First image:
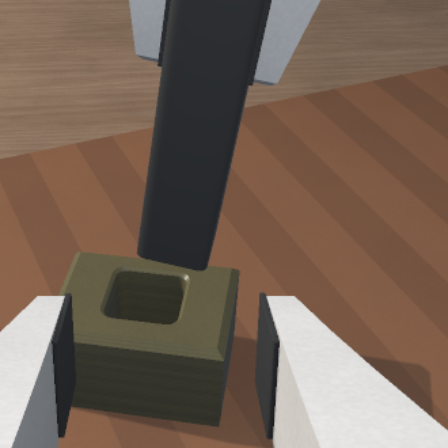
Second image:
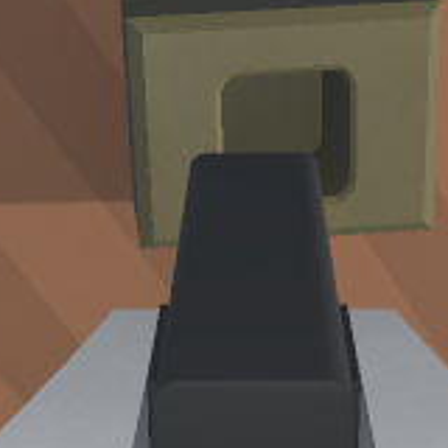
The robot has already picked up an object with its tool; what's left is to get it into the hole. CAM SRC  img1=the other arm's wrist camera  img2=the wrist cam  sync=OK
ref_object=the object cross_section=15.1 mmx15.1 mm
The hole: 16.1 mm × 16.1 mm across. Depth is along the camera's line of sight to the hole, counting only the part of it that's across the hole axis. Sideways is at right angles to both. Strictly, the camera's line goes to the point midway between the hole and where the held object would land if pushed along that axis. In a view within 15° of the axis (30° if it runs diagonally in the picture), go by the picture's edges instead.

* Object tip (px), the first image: (176, 242)
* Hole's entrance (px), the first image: (145, 294)
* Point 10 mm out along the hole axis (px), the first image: (145, 257)
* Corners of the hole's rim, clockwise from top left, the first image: (117, 267), (188, 274), (176, 323), (101, 314)
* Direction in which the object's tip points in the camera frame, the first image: [-0.11, 0.70, 0.71]
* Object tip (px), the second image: (253, 214)
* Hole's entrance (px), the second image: (287, 138)
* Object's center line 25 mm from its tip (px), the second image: (253, 292)
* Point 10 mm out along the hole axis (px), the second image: (300, 160)
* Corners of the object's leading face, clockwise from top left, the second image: (189, 153), (318, 152), (315, 273), (191, 273)
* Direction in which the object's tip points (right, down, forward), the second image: [0.03, -0.43, 0.90]
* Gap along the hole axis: 1.0 cm
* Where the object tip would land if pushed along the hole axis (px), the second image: (243, 189)
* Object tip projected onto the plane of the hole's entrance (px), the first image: (176, 279)
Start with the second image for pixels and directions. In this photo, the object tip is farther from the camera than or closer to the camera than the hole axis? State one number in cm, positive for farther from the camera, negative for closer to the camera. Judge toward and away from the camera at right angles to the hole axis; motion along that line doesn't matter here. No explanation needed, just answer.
0.3
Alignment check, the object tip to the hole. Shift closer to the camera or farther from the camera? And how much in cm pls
0.3 cm closer
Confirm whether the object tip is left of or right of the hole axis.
Left
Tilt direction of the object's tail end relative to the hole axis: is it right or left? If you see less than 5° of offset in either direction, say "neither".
Left
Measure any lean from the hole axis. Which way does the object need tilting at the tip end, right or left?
Left
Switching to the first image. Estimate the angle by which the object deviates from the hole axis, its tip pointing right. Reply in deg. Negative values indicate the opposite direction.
-7.4
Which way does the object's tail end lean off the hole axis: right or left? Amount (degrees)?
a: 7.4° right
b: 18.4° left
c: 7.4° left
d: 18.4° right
a
